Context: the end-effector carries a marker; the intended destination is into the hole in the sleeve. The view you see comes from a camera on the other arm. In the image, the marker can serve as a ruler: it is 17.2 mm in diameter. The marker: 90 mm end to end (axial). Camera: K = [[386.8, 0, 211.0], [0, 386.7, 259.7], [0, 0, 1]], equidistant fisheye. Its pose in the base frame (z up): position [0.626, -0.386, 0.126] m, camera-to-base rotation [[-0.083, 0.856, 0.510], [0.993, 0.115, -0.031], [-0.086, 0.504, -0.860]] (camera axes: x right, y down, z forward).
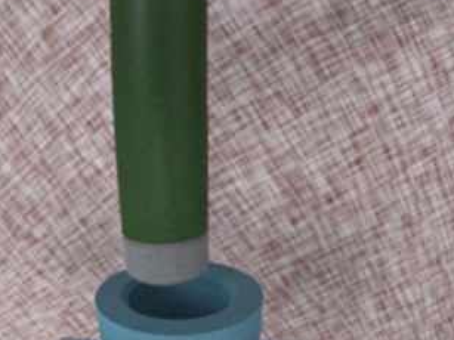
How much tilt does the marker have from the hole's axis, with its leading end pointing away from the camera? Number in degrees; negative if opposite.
4
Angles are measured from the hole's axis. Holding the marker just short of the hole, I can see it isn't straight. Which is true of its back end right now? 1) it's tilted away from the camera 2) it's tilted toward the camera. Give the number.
2
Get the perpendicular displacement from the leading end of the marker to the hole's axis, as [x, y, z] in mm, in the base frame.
[-0.2, 2.3, -0.2]
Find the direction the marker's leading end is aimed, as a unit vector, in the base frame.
[0.99, 0.09, 0.08]
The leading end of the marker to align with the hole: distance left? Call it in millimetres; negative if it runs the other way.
-2.3
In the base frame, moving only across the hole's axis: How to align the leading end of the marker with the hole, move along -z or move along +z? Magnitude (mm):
-z, 0.2 mm
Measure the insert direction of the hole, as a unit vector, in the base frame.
[0.98, 0.08, 0.16]
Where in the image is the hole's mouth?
[179, 290]
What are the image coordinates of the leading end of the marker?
[167, 267]
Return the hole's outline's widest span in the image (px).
104 px
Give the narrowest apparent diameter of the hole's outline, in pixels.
46 px
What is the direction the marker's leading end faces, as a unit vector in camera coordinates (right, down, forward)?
[0.00, 0.90, 0.44]
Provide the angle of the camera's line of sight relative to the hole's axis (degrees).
64°
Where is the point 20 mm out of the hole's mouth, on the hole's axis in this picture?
[177, 197]
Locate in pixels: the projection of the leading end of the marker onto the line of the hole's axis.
[178, 267]
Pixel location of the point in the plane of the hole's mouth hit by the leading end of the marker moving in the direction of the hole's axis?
[168, 290]
